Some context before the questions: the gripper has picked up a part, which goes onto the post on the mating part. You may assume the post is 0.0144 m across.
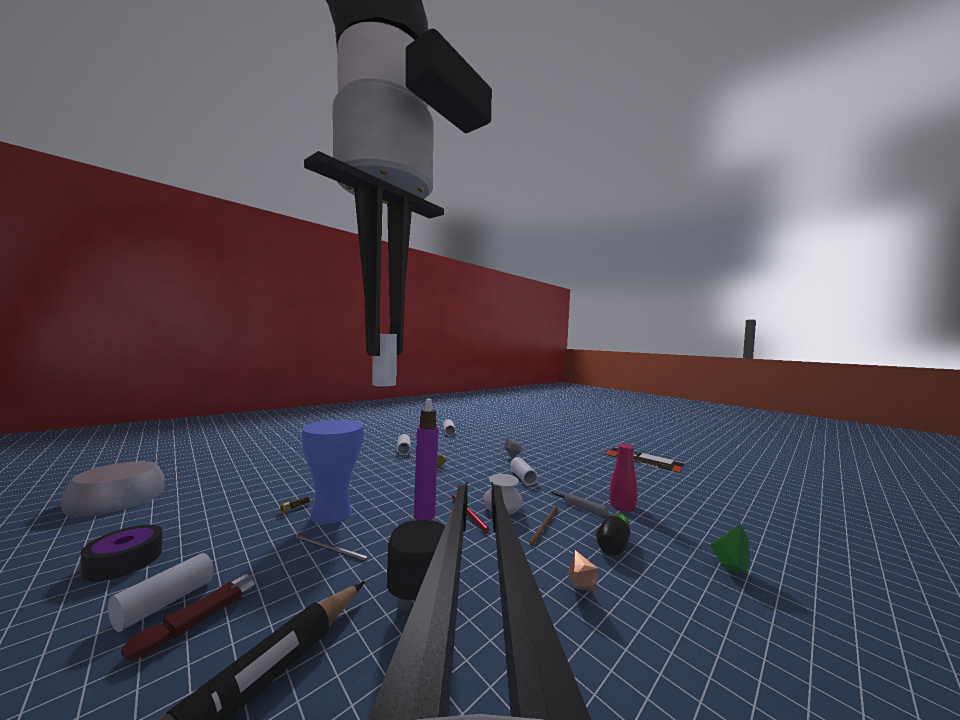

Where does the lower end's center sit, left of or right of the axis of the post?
Left

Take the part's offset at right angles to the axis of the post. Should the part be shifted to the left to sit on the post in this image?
No

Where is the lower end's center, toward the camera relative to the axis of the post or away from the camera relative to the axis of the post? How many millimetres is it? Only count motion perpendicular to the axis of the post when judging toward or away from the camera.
Can't tell exactly from this view: probably between 18.0 mm toward and 1.0 mm away. A closer look or another angle would help.
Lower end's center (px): (384, 384)
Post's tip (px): (428, 399)
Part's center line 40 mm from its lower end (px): (384, 334)
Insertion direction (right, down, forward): [-0.04, 1.00, 0.04]
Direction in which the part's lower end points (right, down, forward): [-0.02, 1.00, 0.04]
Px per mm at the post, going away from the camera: 0.2
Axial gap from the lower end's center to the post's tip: 13.0 mm
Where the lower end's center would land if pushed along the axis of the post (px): (383, 401)
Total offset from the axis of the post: 37.7 mm
